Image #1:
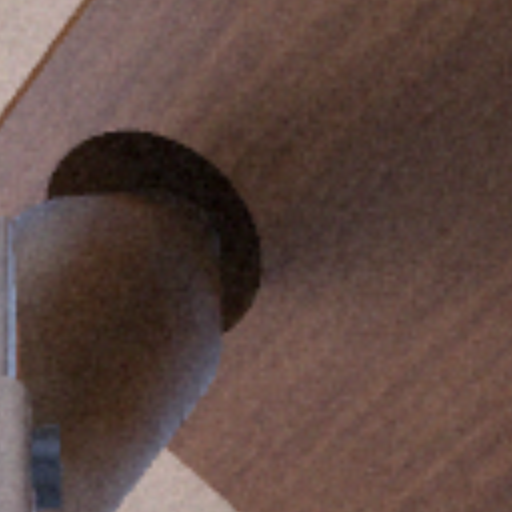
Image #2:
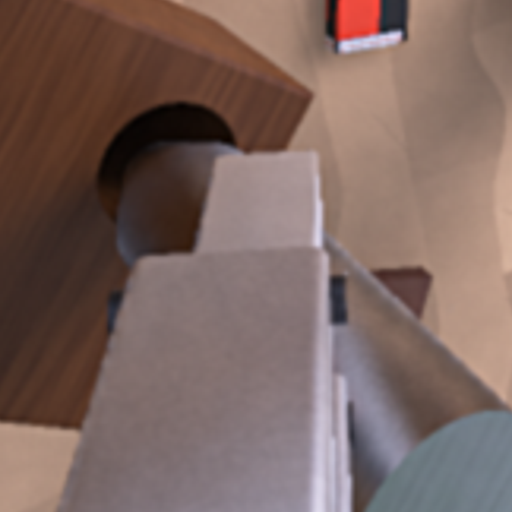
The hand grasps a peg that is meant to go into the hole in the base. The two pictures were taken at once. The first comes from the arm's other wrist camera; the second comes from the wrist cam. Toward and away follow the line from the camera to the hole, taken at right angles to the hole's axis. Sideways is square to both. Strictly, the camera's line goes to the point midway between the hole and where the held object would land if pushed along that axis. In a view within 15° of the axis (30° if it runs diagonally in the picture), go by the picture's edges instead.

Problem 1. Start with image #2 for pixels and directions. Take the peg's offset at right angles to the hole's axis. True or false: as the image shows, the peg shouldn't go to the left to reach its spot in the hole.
True
